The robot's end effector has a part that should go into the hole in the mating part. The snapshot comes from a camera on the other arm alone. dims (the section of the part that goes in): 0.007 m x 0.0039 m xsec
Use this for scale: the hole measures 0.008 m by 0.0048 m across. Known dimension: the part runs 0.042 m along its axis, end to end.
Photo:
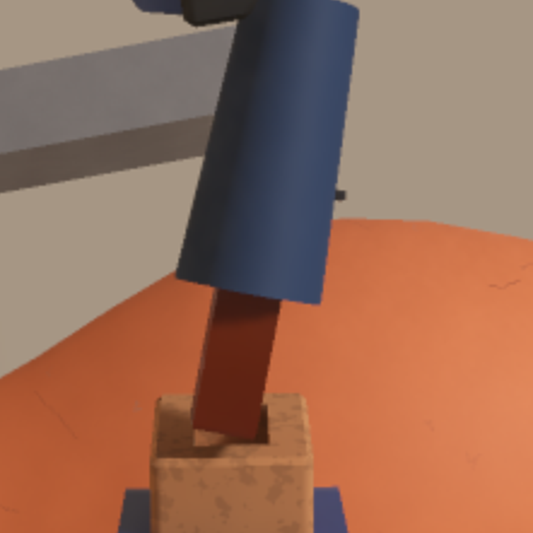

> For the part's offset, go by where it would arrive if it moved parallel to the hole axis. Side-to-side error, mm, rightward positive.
-1 mm
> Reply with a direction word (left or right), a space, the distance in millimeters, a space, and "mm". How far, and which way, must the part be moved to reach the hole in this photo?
right 1 mm
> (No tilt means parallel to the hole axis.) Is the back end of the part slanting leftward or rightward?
It slants rightward.
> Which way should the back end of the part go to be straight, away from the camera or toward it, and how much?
Toward the camera, 14 degrees.
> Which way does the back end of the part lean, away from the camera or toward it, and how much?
Away from the camera, 14 degrees.
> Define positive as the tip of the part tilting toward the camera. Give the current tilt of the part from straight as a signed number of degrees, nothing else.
14
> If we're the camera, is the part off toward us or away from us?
toward us
